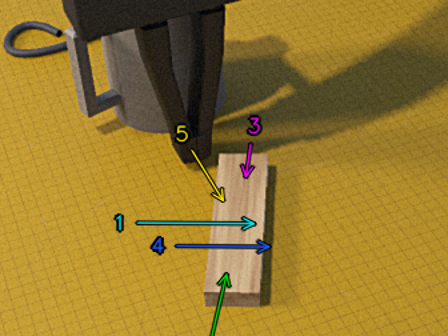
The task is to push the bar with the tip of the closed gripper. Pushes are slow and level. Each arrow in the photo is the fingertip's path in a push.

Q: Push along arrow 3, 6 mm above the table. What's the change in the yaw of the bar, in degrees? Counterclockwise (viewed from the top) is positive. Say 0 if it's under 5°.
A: 0
